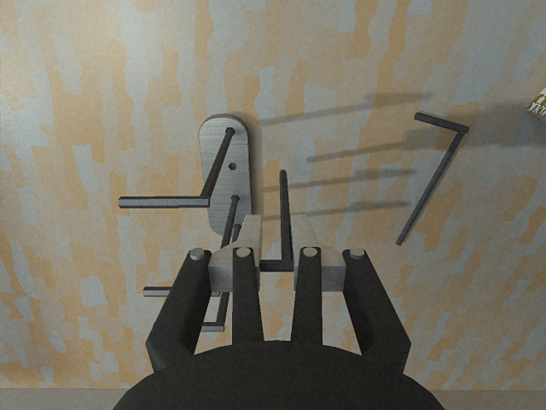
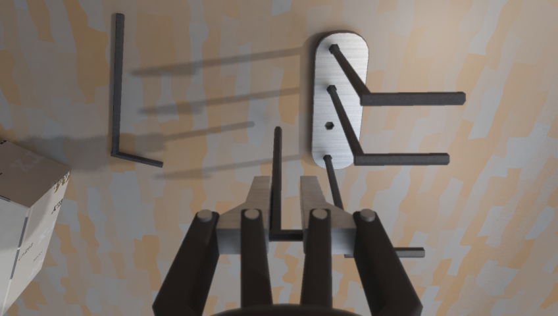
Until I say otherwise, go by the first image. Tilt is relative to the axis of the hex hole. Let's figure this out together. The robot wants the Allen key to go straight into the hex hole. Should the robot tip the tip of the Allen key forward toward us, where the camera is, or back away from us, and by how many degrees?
Forward toward us, 2 degrees.

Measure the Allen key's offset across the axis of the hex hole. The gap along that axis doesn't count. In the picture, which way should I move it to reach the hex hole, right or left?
left

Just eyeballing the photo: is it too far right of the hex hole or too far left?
It's too far right.
